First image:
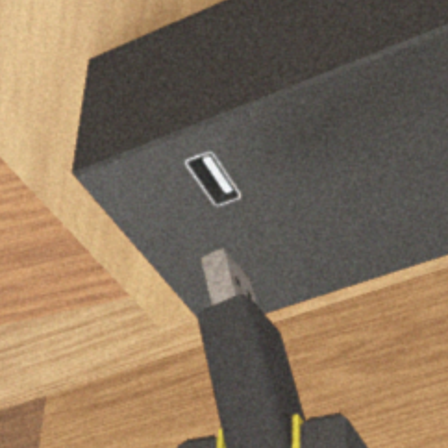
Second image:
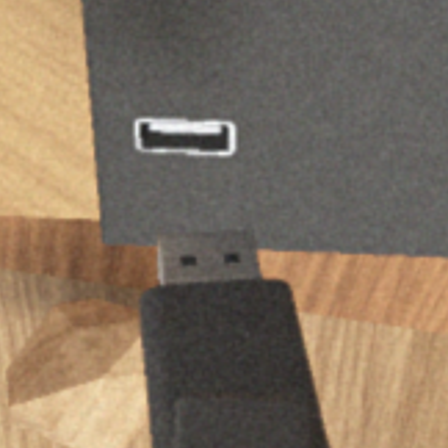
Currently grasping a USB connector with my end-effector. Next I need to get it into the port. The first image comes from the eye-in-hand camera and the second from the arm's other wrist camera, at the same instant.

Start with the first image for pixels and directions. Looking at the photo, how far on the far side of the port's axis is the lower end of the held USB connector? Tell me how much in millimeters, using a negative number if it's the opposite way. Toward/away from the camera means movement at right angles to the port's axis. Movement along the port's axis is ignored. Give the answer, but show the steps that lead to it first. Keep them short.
The first image: leading end at (225, 268), port at (213, 179)
The second image: leading end at (204, 243), port at (185, 136)
Let g be the gap along the axis, d the offset away from the first image's camera, and s the offset to the right in the first image
s ≈ 1.9 mm
In the first image it looks 15.8 mm out along the axis: 0.67 g + 0.74 d - 0.01 s = 15.8
In the second image it looks 3.7 mm across the axis (right is positive): 0.93 d + 0.36 s = 3.7
Solving: g = 20.0 mm, d = 3.2 mm
Final answer: 3.2
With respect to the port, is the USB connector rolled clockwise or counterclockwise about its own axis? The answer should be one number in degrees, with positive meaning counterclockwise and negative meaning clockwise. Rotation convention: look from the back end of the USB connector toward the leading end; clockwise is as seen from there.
-1
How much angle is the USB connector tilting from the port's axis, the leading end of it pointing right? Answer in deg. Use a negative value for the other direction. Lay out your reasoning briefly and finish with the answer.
Leading end at (225, 268)
30 mm back along its center line: (263, 416)
If it were straight, that would be at (229, 412)
The difference has a component of 34.1 px right
At about 6.36 px/mm, that's 34.1 / 6.36 = 5.4 mm
Its back end leans asin(5.4 / 30) = 10° that way, so its leading end points left
Final answer: -10
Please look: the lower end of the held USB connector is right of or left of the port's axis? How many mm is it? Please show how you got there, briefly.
Leading end at (225, 268), port at (213, 179)
Gap along the axis ≈ 19.9 mm
Pushed straight in, it lands at (223, 192)
Its miss has a component of 9.8 px right
Scale that way ≈ 5.19 px/mm
Offset = 9.8 / 5.19 = 1.9 mm
Final answer: 1.9 mm right
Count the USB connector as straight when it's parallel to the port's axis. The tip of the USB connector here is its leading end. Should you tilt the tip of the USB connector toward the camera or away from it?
away
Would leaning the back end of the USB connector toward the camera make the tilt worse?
No
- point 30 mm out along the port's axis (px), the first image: (215, 300)
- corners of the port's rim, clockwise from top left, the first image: (185, 161), (210, 152), (240, 196), (216, 205)
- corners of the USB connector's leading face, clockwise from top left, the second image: (156, 232), (252, 227), (250, 254), (157, 259)
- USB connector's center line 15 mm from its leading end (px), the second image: (218, 326)
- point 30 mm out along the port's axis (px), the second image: (168, 305)
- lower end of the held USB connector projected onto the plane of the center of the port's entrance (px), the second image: (212, 136)
